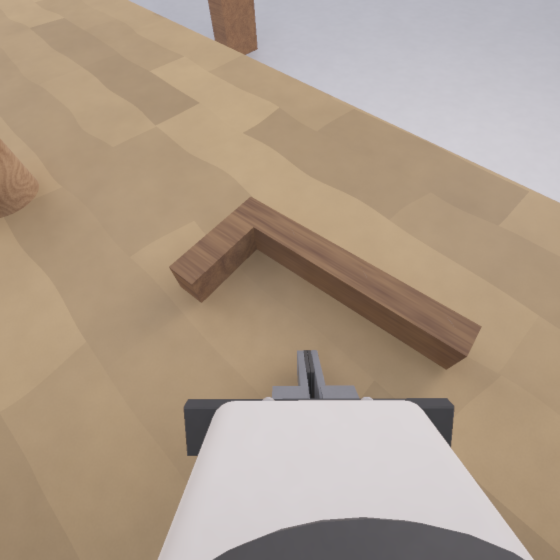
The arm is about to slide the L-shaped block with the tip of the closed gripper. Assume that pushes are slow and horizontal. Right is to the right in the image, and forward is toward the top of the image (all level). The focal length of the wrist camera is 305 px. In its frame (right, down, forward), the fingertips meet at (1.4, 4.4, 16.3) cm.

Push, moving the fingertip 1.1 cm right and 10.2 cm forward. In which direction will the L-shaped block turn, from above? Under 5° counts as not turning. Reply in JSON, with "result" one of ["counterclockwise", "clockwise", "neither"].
{"result": "counterclockwise"}

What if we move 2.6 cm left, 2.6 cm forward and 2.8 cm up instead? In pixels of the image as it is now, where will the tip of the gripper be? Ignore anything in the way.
(256, 293)

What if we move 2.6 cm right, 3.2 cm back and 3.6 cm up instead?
(385, 416)
